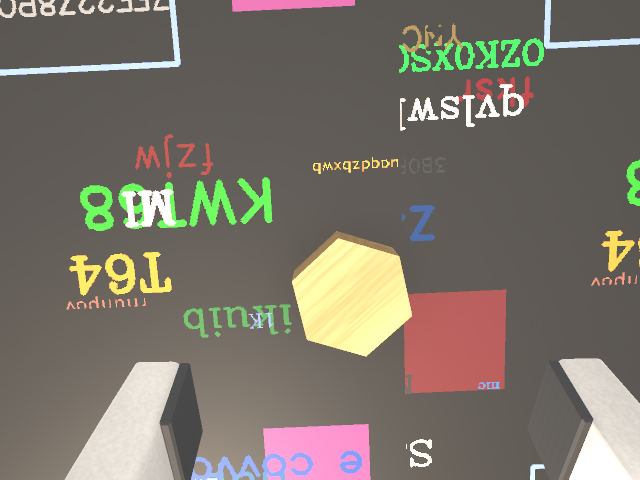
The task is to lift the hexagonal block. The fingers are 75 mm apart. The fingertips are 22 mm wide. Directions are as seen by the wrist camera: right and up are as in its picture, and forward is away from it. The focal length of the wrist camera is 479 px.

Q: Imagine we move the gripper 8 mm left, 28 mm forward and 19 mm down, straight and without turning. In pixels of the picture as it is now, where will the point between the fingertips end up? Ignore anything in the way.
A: (329, 430)

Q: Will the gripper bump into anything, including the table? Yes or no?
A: No

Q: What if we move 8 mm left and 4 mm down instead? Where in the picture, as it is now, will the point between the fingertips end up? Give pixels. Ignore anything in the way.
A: (330, 412)

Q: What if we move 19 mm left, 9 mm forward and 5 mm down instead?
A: (284, 405)

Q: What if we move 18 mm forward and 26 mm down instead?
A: (359, 473)

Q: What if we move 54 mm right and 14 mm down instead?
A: (609, 458)

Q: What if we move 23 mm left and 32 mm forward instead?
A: (274, 360)
